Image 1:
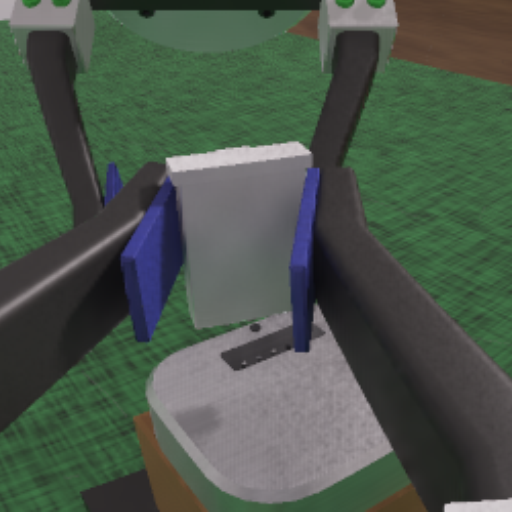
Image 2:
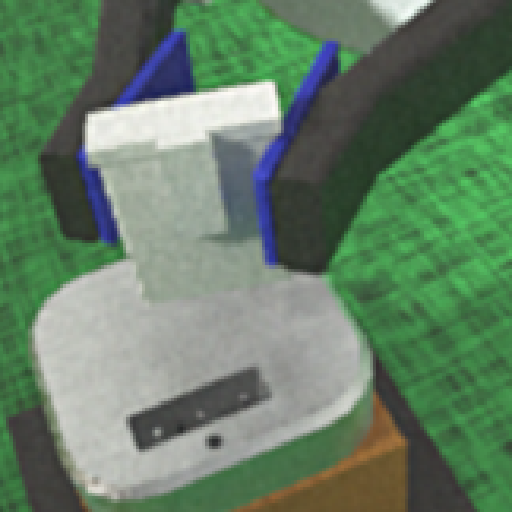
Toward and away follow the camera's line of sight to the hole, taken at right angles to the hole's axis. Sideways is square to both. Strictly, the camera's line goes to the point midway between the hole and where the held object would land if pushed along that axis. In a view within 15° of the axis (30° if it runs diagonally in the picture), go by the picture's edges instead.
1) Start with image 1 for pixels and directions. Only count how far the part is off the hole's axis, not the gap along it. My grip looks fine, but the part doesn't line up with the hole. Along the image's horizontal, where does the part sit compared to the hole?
To the left of it.

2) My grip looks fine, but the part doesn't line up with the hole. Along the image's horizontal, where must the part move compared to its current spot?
To the right of it.

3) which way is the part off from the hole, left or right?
left

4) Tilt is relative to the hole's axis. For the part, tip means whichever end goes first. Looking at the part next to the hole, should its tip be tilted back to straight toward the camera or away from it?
Its tip should be tilted back away from the camera.

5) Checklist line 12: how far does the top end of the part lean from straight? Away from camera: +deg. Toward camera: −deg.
3°

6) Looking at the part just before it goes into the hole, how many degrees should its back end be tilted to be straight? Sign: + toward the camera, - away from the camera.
+3°

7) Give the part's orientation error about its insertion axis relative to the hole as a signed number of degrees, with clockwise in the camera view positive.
15°

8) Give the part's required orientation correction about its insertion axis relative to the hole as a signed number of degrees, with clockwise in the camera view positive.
-15°

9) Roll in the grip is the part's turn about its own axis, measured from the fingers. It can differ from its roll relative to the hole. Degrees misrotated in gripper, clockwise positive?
-24°

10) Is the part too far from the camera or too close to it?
Too close to the camera, by 9.5 mm.

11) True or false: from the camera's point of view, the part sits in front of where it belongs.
True

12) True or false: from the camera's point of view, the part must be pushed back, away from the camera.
True
